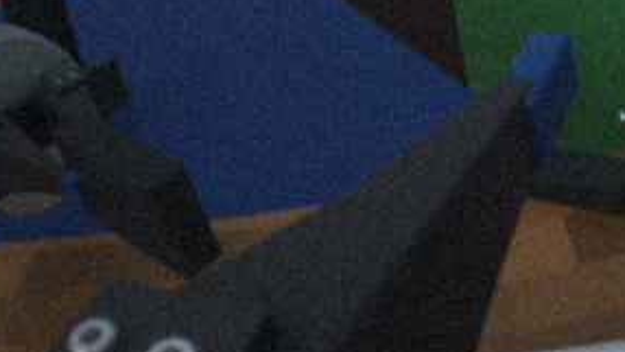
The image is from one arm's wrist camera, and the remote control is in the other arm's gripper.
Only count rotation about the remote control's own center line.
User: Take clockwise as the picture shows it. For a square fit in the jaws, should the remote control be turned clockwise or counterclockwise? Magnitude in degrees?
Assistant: 4 deg clockwise
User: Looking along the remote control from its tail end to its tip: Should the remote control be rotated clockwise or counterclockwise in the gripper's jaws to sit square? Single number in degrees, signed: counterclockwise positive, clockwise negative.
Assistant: +4
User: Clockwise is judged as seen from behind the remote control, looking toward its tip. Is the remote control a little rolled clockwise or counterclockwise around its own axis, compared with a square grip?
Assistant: Clockwise
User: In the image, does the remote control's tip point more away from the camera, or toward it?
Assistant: Toward
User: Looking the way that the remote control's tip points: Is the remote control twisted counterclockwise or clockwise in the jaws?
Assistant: Clockwise
